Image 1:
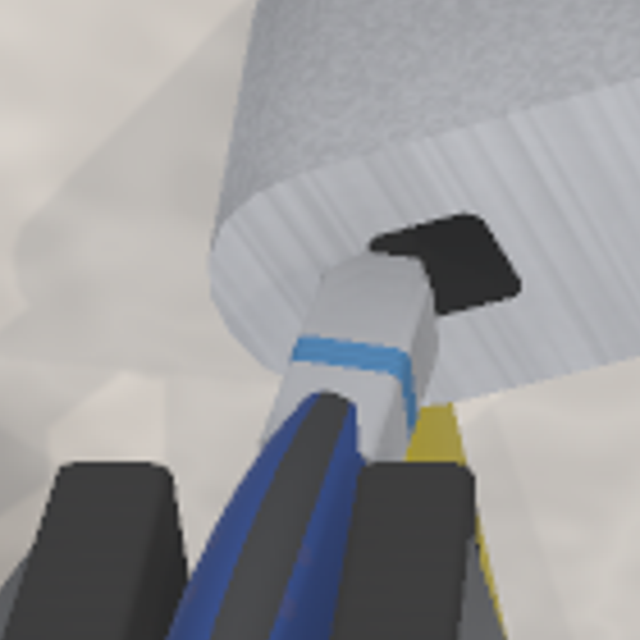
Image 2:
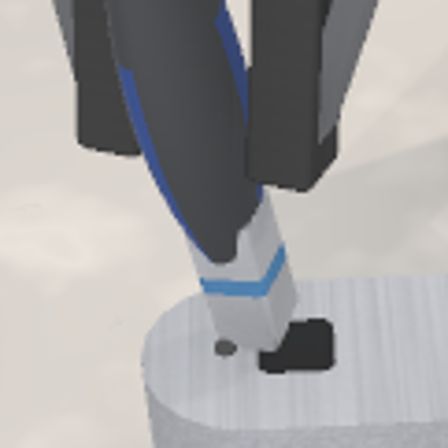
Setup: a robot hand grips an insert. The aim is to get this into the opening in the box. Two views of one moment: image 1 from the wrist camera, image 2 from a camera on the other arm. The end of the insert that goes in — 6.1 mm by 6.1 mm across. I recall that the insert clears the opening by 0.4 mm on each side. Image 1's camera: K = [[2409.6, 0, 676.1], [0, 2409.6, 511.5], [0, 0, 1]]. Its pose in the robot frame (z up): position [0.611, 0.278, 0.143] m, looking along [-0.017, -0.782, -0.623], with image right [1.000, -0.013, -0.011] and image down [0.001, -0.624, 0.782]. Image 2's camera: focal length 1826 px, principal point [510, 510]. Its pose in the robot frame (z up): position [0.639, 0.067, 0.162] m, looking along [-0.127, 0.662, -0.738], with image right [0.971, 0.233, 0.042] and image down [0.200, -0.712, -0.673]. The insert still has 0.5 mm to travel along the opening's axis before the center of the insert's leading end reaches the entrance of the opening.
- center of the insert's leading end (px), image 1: [393, 276]
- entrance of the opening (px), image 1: [445, 267]
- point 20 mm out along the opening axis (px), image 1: [417, 555]
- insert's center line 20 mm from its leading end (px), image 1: [292, 567]
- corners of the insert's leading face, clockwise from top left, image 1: [359, 250], [421, 259], [426, 301], [366, 293]
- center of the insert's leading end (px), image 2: [264, 337]
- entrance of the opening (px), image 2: [295, 345]
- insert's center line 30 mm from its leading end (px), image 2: [176, 50]
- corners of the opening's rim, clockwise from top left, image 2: [256, 321], [333, 318], [336, 370], [257, 374]
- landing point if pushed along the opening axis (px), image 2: [265, 341]
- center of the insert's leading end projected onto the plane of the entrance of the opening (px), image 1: [394, 270]

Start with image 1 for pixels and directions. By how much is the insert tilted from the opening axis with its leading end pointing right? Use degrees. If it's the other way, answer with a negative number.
9.6

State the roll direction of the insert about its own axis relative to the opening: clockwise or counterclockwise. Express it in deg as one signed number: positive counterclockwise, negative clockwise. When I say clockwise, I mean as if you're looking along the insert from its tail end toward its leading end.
-20.7

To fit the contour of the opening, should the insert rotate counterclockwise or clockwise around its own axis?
counterclockwise

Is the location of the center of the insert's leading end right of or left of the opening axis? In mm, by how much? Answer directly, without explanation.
left, 2.8 mm

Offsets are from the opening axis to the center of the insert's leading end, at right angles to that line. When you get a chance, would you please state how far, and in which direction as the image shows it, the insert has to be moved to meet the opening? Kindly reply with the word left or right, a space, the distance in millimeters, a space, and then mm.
right 2.8 mm

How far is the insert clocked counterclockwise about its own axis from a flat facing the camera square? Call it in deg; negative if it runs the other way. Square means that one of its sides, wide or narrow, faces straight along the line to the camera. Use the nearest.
18.1

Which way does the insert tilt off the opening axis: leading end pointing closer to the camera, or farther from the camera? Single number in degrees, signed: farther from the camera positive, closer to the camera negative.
-3.2
